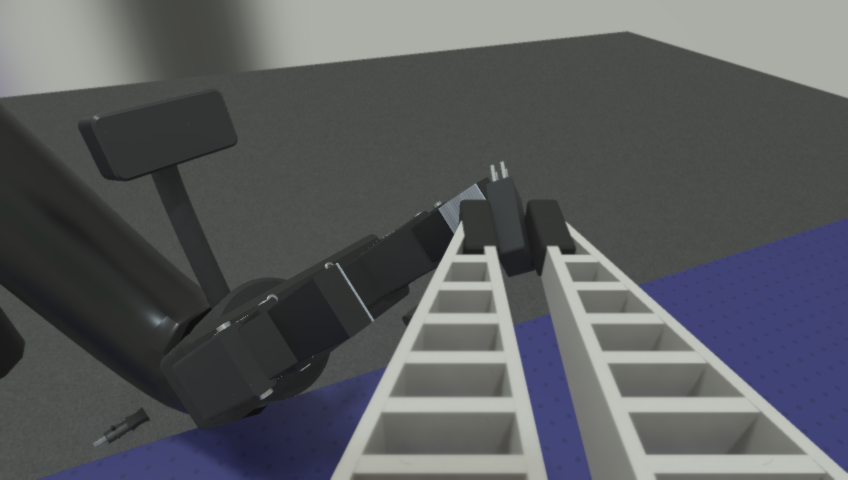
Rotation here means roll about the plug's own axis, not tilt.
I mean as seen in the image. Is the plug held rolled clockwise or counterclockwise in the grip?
counterclockwise
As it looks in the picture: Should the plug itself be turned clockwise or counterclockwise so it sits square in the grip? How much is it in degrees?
clockwise, 25°
